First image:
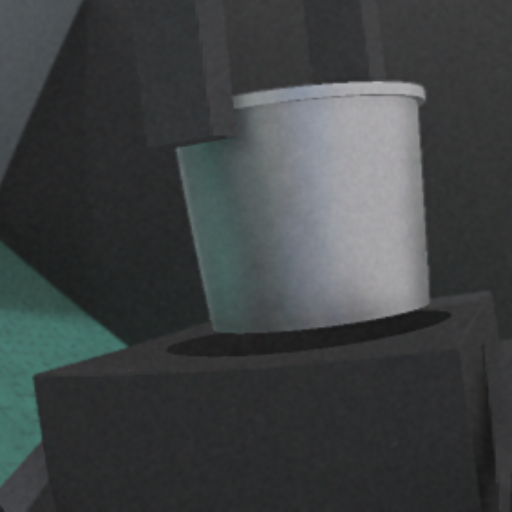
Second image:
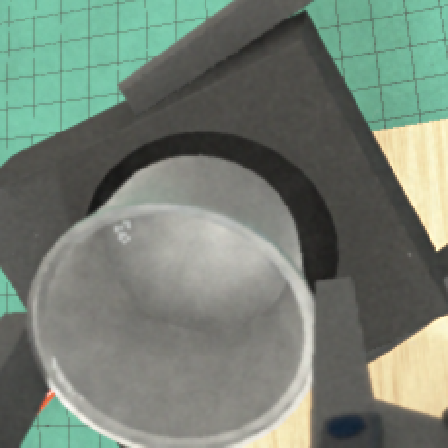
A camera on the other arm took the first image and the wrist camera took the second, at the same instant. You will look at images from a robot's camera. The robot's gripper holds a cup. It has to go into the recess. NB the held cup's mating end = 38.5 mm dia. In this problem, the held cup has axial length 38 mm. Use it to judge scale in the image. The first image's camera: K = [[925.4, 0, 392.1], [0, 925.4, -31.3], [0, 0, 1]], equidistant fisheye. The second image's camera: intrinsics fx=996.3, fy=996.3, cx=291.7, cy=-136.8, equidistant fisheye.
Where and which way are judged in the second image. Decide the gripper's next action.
It's lined up and straight, so slide it straight in.

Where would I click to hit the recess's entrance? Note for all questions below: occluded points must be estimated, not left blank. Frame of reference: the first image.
[308, 332]

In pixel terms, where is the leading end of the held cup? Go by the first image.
[321, 316]

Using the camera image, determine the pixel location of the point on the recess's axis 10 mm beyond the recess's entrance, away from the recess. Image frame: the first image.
[301, 278]

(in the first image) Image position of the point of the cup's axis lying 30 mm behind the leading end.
[299, 151]

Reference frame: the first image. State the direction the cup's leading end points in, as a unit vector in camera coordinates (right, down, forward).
[0.14, 0.95, -0.27]

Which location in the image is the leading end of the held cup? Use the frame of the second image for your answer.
[199, 247]

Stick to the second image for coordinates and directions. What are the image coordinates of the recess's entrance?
[209, 252]

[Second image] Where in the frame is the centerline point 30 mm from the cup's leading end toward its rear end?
[177, 316]

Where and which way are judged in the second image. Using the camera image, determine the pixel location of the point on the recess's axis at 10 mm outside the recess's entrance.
[202, 273]

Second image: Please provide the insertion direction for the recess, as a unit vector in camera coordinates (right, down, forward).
[0.04, -0.02, 1.00]

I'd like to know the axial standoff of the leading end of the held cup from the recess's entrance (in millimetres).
3 mm

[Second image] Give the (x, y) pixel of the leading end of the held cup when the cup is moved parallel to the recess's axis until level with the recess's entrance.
[201, 242]

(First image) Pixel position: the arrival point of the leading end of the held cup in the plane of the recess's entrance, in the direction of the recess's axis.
[323, 331]
